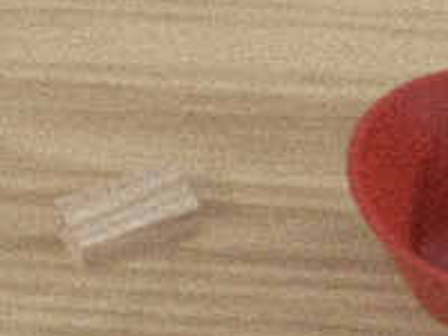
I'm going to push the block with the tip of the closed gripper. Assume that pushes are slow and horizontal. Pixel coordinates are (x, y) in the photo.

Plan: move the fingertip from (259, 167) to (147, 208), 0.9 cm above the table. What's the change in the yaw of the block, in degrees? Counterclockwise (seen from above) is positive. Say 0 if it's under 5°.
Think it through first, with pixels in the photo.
In the photo, it goes mostly left.
The center of mass is at (128, 218). Projected to the push's height, it's at (127, 214).
The push's line passes through the center of mass.
Pushing left, through the center of mass, slides it with almost no turn.
Answer: 0
